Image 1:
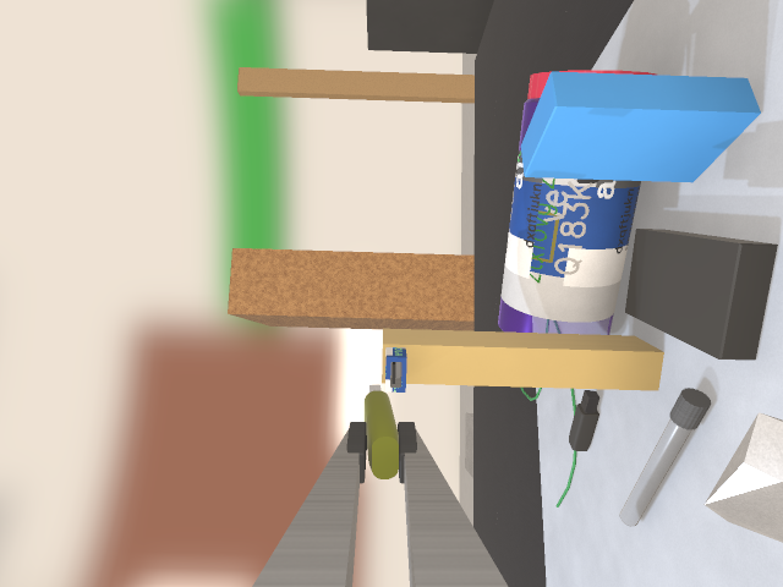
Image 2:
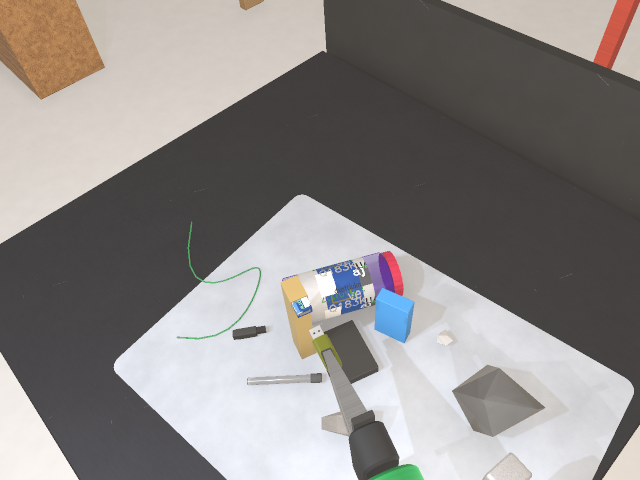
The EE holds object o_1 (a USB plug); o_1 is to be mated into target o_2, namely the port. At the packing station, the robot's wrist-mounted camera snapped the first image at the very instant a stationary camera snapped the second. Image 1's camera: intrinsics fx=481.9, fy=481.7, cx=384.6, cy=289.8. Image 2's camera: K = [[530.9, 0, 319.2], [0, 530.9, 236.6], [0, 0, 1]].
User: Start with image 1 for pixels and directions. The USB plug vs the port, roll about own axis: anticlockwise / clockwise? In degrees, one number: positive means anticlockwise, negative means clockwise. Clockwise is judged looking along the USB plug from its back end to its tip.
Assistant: 2
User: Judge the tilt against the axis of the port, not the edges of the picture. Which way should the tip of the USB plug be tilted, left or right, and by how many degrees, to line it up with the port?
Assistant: Right, 5 degrees
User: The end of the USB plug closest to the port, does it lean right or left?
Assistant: It leans left.
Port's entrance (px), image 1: (396,374)
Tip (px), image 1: (374,398)
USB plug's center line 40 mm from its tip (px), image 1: (383,446)
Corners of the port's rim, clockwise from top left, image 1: (391,361), (402,362), (401,387), (390,387)
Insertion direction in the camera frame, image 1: [0.00, -0.19, 0.98]
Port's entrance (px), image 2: (305,312)
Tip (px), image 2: (314,328)
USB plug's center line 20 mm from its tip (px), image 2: (322,344)
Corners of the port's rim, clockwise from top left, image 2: (299,313), (310,309), (310,311), (299,316)
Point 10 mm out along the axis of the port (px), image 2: (308,320)
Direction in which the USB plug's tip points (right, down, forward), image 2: [-0.44, -0.74, 0.51]
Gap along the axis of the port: 26 mm
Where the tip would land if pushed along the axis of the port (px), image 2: (303,308)
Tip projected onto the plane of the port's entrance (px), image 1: (375,375)
